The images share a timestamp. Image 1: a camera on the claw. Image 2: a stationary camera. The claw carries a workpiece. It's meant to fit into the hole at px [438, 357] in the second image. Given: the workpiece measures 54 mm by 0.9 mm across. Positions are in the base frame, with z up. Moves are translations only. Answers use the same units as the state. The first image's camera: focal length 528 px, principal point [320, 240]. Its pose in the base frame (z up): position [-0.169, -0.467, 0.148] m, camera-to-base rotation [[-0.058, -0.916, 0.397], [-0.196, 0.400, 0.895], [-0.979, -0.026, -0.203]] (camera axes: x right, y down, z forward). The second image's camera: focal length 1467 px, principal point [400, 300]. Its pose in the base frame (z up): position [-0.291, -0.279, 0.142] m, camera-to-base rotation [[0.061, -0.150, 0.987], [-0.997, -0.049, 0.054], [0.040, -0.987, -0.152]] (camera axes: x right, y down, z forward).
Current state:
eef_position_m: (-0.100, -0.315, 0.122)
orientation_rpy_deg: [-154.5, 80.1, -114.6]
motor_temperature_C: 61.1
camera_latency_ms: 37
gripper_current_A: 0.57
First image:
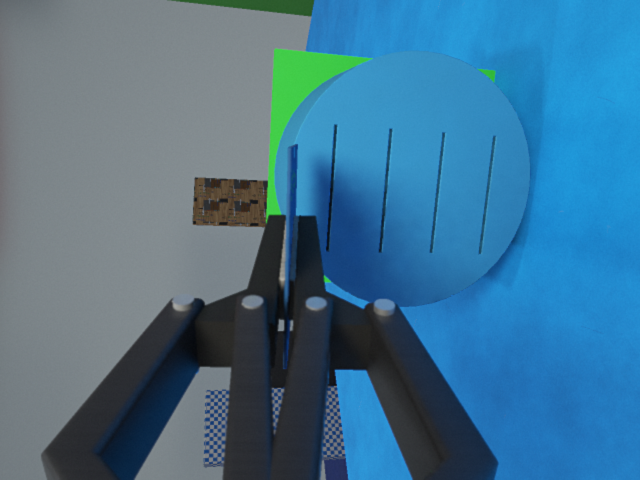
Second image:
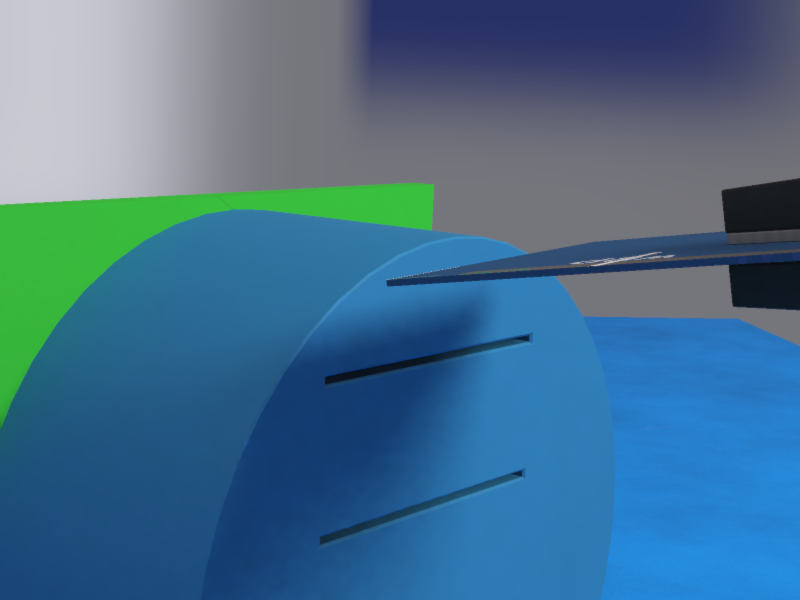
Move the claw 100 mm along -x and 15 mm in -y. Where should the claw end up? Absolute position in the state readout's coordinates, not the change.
(-0.200, -0.330, 0.122)
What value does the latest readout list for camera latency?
37 ms
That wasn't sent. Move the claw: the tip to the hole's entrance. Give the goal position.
(-0.083, -0.306, 0.104)
